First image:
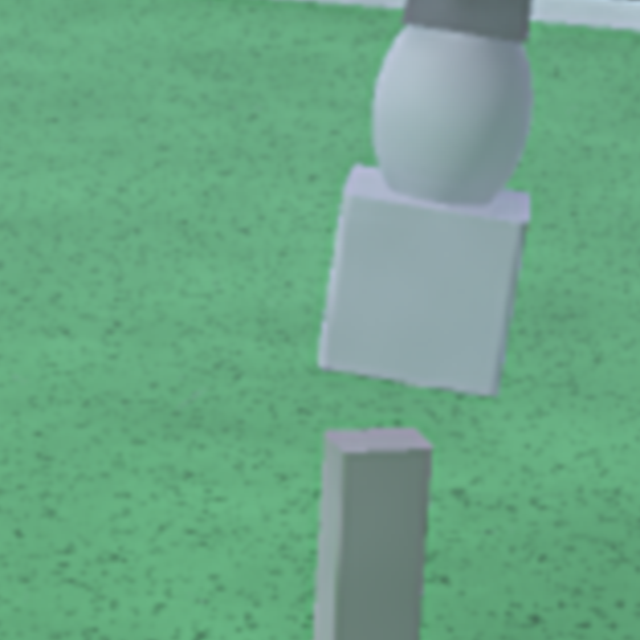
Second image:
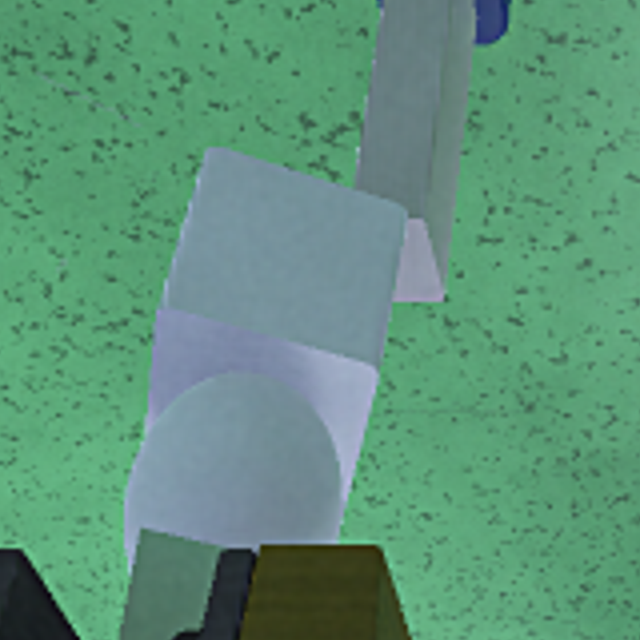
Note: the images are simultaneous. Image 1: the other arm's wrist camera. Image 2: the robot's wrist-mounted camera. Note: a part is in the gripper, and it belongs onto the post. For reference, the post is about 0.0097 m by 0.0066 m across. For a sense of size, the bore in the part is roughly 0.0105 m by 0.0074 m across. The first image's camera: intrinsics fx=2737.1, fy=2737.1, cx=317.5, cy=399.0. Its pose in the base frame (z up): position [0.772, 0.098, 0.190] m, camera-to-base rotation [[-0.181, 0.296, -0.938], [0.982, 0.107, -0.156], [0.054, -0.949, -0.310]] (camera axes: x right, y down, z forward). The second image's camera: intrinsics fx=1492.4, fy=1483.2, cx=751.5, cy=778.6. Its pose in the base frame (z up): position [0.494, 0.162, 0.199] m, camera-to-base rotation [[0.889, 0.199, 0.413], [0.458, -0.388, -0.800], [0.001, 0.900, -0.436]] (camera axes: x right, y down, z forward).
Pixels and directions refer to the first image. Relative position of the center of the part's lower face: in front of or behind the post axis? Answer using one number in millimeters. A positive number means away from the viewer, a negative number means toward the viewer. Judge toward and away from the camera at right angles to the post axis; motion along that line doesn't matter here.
+8.1

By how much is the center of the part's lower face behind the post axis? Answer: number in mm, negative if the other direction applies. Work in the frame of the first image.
+8.1

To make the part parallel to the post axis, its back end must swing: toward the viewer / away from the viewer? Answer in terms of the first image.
toward

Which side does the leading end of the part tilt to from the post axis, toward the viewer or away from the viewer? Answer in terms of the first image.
toward

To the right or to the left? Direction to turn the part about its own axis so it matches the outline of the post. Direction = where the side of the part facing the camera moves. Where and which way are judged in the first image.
right

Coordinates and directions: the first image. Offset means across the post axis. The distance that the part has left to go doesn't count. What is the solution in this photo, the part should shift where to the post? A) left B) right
A

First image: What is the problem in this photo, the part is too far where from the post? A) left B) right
B

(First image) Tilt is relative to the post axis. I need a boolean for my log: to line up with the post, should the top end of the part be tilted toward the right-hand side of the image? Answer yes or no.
no

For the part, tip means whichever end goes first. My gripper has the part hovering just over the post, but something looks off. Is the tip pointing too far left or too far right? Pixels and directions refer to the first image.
Too far left.

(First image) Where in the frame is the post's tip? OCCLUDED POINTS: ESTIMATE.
(378, 439)

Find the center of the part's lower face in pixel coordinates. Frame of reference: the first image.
(410, 365)

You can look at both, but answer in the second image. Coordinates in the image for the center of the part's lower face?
(295, 263)

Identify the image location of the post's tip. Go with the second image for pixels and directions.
(397, 261)

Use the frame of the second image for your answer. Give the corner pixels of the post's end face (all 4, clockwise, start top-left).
(345, 218), (424, 218), (445, 301), (372, 301)

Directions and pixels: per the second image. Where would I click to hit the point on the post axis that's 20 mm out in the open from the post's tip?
(372, 443)

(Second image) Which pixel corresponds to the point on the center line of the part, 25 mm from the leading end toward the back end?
(240, 489)

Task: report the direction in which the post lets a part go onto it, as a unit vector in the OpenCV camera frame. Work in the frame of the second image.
[0.00, -0.90, 0.44]

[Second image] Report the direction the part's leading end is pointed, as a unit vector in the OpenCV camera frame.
[0.00, -0.85, 0.52]

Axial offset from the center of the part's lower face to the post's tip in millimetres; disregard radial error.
5.5 mm

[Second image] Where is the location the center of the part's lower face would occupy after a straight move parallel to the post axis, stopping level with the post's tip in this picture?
(303, 214)

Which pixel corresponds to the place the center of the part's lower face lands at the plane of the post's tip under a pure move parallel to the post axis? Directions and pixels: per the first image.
(407, 416)

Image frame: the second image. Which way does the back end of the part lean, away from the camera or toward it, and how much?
Toward the camera, 5 degrees.

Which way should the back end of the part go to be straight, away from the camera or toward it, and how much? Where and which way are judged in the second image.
Away from the camera, 5 degrees.
